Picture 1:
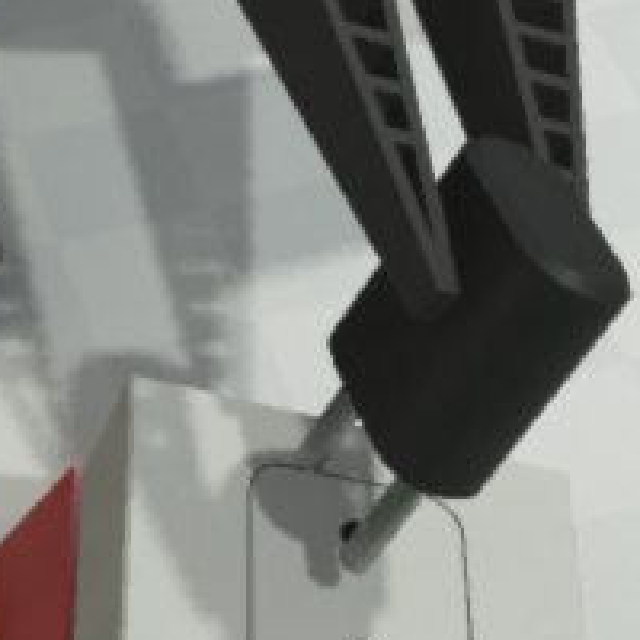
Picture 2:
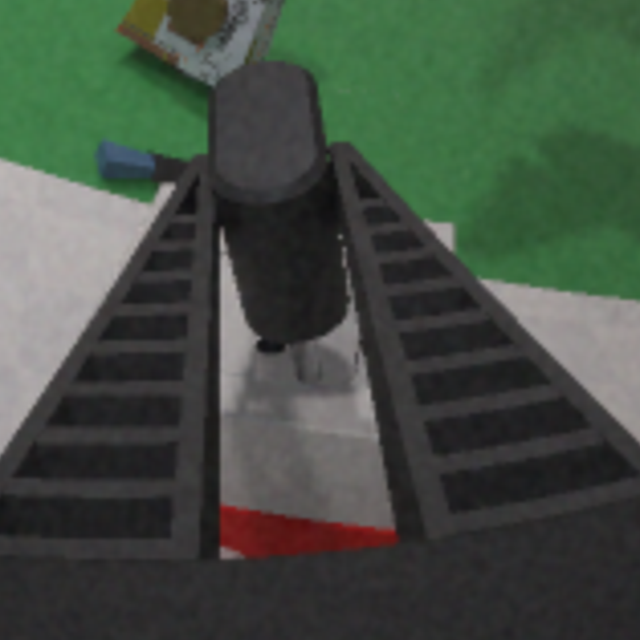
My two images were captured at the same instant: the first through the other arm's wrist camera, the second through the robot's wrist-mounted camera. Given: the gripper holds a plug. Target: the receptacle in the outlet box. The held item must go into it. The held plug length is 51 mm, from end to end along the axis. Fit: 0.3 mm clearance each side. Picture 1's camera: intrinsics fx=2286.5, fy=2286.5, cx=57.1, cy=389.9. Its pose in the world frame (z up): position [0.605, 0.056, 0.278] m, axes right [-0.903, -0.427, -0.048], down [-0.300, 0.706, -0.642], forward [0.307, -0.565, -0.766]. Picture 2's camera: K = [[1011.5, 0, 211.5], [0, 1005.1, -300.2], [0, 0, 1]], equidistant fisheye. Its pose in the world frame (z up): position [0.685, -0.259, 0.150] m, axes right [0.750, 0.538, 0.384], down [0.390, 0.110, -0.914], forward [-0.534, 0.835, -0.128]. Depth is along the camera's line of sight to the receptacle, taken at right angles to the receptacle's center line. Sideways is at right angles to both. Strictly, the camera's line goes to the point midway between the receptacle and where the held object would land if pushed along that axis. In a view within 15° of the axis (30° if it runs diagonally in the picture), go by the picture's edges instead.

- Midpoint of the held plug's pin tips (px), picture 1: (328, 512)
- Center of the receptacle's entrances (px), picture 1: (360, 595)
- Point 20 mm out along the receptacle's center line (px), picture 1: (421, 507)
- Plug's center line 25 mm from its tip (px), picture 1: (432, 371)
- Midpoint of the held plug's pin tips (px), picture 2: (306, 333)
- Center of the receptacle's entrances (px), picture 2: (278, 315)
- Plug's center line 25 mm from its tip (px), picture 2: (287, 241)
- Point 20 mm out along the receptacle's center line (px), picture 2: (290, 228)
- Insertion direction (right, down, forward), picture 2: [-0.08, 1.00, 0.06]
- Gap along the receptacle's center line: 3.9 mm
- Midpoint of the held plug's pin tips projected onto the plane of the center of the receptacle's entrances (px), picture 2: (303, 350)
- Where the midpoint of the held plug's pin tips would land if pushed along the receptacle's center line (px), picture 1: (317, 529)

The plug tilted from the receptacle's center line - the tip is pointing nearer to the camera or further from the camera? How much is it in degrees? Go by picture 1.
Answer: Nearer, 19 degrees

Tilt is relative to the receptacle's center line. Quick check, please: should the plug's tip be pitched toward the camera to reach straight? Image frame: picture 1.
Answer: No

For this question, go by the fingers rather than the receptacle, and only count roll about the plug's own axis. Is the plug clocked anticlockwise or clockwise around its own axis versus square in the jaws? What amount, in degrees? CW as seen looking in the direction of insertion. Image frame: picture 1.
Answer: Clockwise, 1 degree

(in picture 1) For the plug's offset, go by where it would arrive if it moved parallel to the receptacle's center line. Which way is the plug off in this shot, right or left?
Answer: It's off to the left.

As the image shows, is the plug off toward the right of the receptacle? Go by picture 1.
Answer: No

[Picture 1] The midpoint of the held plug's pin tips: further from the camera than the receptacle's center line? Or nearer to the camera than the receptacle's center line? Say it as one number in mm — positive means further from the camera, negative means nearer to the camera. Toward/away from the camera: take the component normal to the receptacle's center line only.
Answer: 5.3

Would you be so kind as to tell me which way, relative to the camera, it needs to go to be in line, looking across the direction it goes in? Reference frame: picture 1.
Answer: Toward the camera

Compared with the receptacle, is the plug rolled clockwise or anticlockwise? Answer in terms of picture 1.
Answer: Anticlockwise
